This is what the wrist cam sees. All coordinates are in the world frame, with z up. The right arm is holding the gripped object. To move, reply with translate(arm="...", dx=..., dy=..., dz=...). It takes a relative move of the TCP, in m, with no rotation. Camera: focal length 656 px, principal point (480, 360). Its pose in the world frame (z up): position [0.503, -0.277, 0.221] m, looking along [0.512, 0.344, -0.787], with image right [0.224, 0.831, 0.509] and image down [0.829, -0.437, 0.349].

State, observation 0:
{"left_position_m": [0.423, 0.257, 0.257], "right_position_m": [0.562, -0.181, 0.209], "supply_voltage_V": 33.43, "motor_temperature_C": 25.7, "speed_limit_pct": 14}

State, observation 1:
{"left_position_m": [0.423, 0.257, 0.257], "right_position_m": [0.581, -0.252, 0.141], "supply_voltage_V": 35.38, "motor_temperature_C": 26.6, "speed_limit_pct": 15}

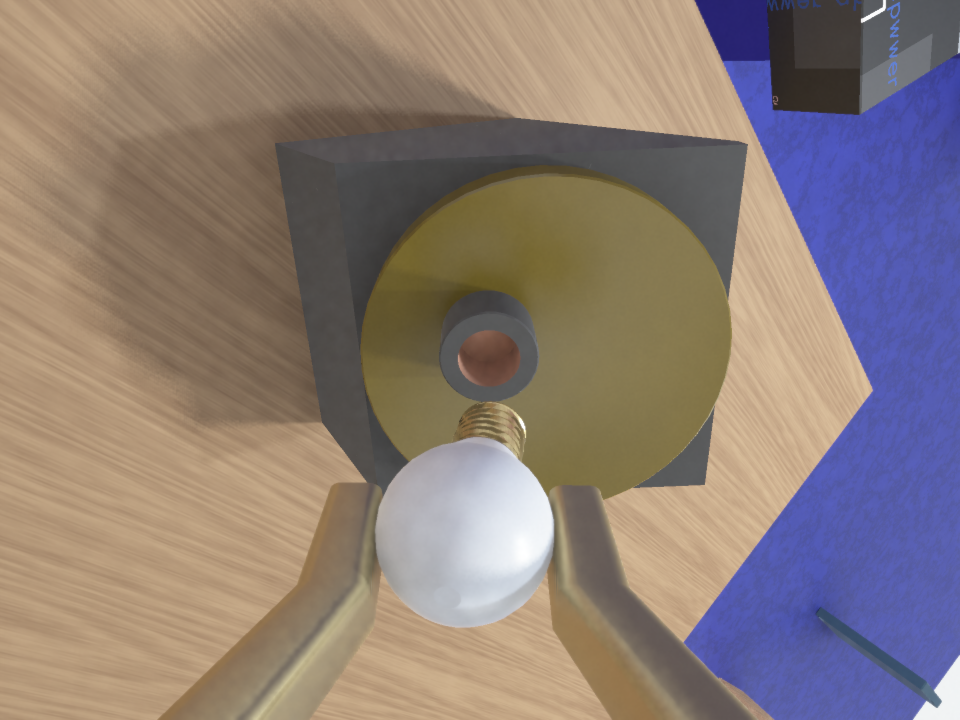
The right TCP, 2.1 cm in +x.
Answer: translate(arm="right", dx=0.021, dy=0.000, dz=0.000)
